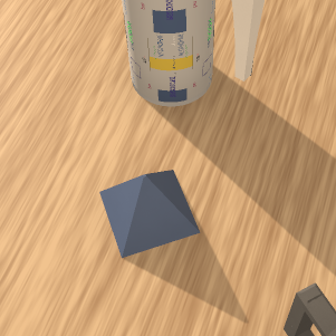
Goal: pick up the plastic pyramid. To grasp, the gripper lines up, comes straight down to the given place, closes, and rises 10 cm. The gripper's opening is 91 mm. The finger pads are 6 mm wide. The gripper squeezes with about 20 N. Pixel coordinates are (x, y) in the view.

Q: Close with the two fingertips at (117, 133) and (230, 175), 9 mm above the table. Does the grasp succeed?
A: No.
